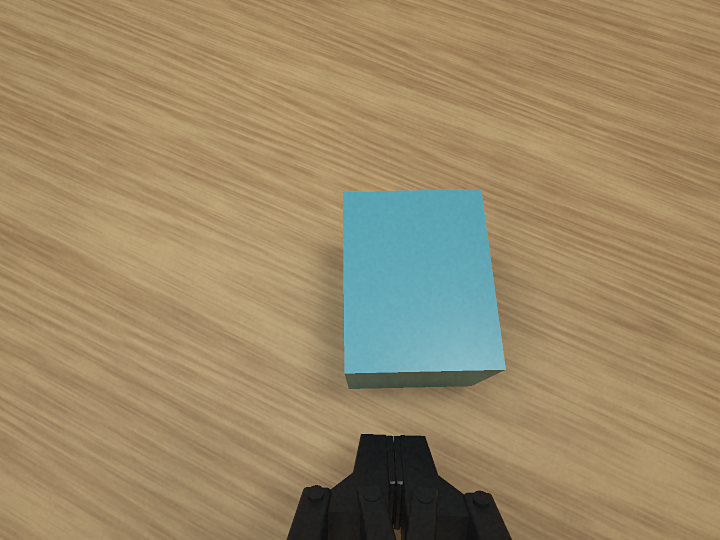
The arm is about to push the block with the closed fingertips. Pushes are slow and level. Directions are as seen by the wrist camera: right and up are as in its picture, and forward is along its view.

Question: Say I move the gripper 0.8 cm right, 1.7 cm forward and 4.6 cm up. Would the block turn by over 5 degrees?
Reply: No.

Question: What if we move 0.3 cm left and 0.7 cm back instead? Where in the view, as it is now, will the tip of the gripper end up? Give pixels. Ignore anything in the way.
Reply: (383, 466)
